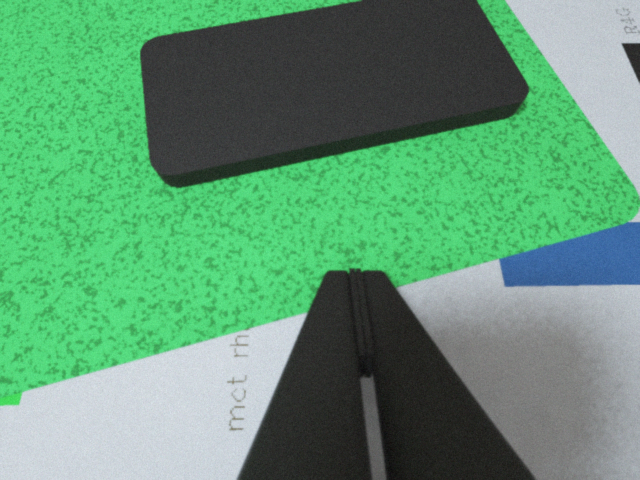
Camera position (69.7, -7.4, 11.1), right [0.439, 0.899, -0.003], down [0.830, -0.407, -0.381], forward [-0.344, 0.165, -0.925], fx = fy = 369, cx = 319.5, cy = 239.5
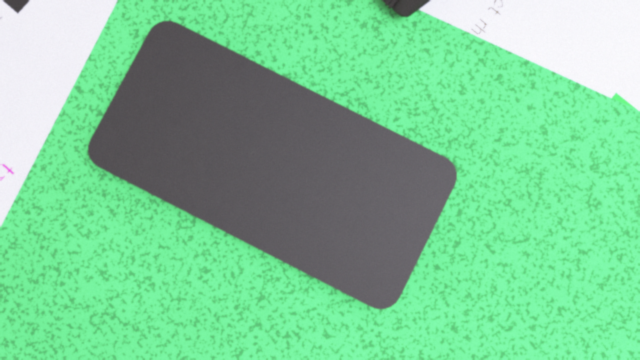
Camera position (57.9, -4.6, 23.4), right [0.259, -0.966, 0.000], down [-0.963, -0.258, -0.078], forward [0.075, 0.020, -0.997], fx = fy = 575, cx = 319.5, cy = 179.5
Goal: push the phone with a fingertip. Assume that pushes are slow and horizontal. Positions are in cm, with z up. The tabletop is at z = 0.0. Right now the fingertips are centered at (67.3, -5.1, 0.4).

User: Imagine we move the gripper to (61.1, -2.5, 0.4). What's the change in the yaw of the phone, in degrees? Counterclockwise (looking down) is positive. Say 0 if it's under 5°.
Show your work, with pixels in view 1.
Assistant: The push goes from (354, 279) to (336, 103).
In view 1, it goes mostly up.
The center of mass is at (329, 76).
The push's line passes through the center of mass.
Pushing up, through the center of mass, slides it with almost no turn.
Answer: 0
